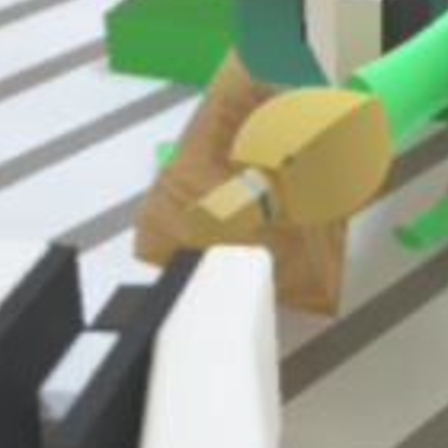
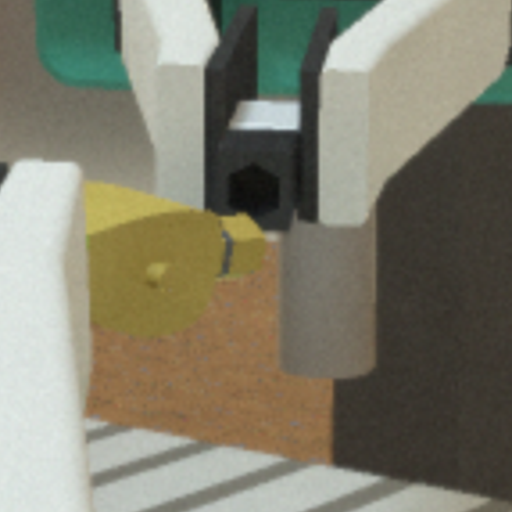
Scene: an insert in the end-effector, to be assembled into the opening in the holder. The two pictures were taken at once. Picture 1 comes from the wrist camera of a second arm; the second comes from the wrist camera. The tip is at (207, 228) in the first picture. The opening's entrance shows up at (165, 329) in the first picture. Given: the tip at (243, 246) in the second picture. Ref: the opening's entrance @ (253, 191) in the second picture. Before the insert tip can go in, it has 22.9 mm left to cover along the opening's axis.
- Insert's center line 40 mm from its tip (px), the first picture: (424, 76)
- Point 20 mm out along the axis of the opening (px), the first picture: (214, 250)
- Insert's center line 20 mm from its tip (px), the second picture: (112, 259)
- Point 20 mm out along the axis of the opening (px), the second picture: (233, 249)
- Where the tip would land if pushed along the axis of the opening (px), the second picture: (265, 180)
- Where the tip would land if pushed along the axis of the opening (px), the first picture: (150, 315)
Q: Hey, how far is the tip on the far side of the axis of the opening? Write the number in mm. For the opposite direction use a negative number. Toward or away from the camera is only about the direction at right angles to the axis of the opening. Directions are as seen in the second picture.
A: -1.7
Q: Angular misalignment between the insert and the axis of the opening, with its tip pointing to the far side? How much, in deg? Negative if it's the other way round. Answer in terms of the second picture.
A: 2.8
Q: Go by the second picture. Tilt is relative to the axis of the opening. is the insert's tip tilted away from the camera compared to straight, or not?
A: yes
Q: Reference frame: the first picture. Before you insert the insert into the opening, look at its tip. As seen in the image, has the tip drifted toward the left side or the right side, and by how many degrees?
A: The left side, 30.3 degrees
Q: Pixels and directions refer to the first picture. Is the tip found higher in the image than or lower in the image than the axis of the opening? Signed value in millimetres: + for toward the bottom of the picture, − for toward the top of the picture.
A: -1.4
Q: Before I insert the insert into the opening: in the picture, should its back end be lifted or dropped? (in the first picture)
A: Dropped
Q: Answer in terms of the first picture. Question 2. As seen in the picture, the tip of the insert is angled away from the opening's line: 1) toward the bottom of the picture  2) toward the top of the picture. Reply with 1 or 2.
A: 1
